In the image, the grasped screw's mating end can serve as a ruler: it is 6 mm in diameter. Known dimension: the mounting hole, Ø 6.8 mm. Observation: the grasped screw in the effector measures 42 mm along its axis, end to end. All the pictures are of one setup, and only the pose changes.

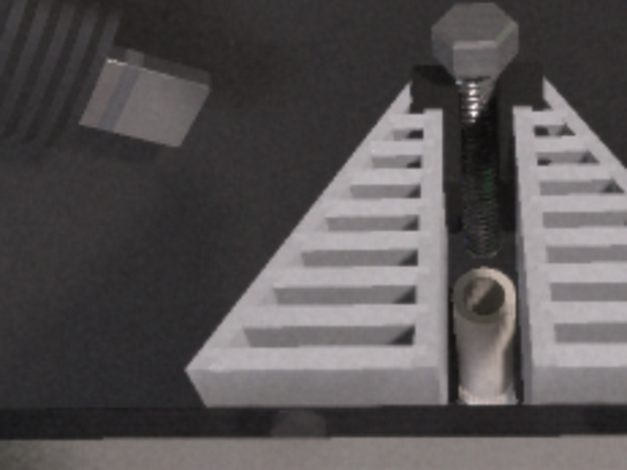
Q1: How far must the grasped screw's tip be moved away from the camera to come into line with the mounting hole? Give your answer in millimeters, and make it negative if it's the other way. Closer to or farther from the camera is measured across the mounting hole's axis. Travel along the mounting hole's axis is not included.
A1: -3.9
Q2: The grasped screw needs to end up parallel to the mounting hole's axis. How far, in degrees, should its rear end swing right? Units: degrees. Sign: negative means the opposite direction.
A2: 1
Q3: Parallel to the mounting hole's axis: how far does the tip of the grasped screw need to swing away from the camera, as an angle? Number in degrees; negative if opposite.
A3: 8
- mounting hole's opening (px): (483, 295)
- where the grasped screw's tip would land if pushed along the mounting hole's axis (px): (484, 273)

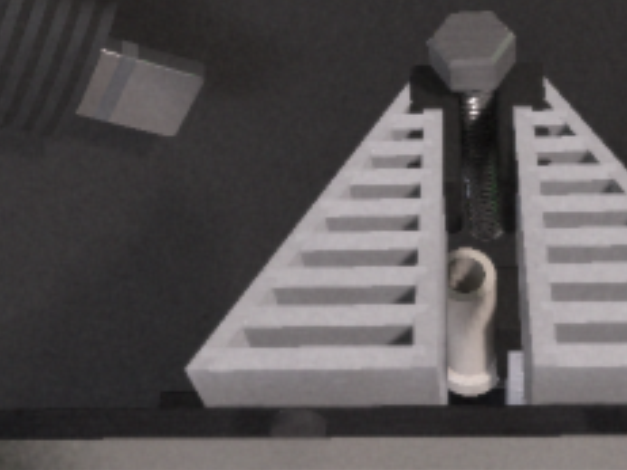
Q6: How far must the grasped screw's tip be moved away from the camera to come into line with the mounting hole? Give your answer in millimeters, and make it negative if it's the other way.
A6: -2.5
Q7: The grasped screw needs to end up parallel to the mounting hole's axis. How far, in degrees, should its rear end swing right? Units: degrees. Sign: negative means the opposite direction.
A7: 2
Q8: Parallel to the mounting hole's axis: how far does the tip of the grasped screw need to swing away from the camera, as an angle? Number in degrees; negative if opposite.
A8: 0
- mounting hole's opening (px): (464, 274)
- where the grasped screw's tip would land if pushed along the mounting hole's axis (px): (487, 260)

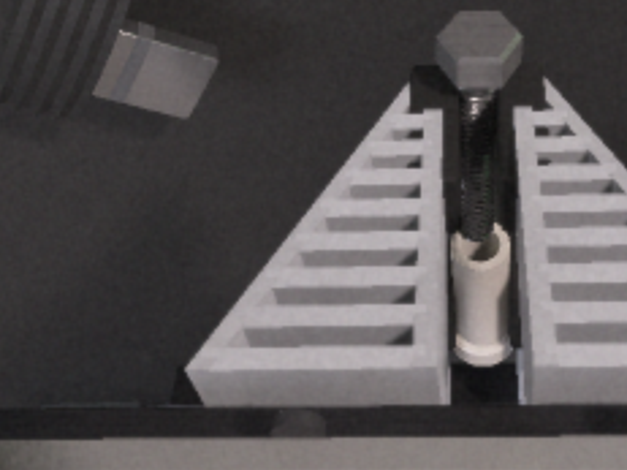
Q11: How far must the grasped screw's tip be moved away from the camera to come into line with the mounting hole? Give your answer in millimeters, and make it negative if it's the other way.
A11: 3.3
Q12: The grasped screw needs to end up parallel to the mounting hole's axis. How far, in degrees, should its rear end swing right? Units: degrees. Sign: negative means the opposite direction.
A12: -2
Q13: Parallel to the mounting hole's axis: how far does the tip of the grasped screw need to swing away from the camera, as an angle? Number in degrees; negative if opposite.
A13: 1
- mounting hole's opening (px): (479, 244)
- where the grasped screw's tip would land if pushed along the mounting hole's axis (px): (476, 261)
